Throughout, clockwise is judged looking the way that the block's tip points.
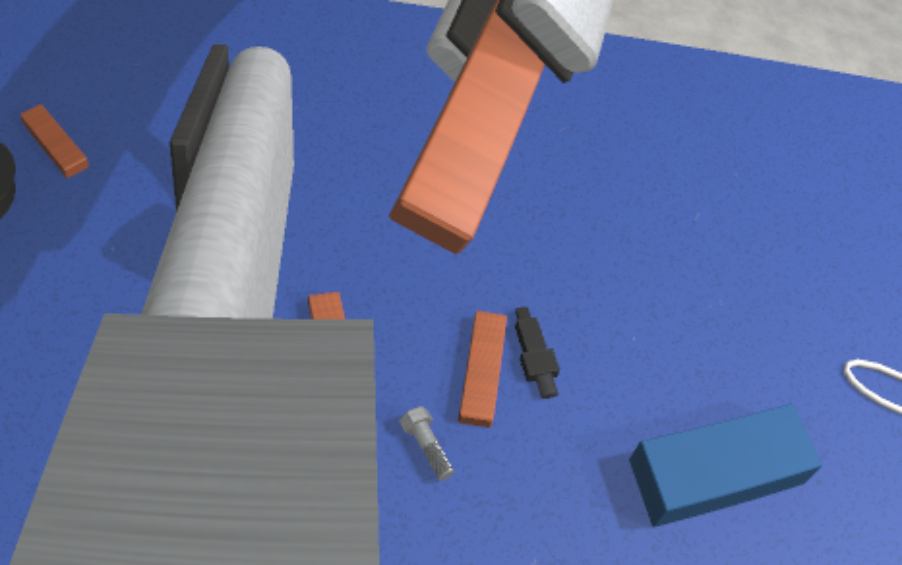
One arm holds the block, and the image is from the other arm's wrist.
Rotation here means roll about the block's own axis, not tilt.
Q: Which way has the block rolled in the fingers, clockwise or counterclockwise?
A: Clockwise
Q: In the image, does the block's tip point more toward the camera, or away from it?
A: Toward
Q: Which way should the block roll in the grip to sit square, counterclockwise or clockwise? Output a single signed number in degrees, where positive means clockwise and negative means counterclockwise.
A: -25
